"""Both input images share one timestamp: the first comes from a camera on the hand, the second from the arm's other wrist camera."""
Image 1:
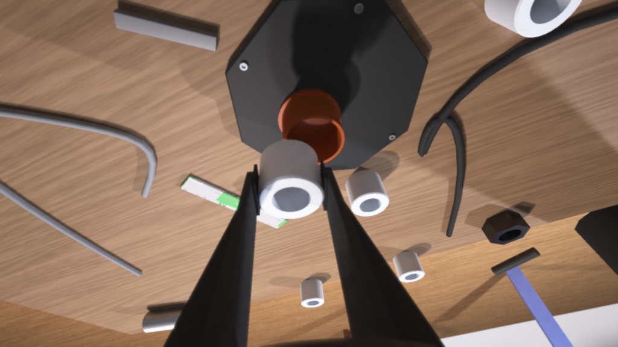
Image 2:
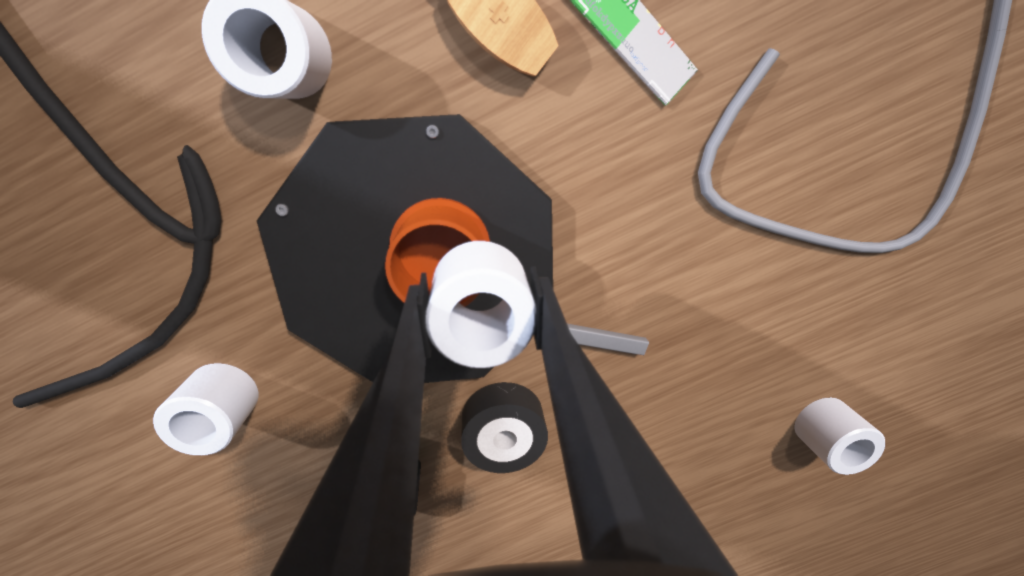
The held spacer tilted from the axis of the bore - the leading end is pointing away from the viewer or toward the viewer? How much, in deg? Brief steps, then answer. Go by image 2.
If it were straight, the held spacer would be seen about 23° from end-on
It's seen about 23° from end-on
Its back end leans 23 - 23 = 0°
Answer: 0°
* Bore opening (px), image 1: (313, 142)
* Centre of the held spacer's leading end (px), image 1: (289, 162)
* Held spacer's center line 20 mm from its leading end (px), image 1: (290, 193)
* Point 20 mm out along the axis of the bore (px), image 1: (318, 168)
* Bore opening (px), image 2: (437, 269)
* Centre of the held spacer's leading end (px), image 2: (479, 286)
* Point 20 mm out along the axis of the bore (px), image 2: (432, 293)
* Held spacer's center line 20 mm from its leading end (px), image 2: (481, 316)
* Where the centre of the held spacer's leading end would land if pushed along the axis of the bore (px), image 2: (478, 268)
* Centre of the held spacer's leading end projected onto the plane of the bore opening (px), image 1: (287, 143)
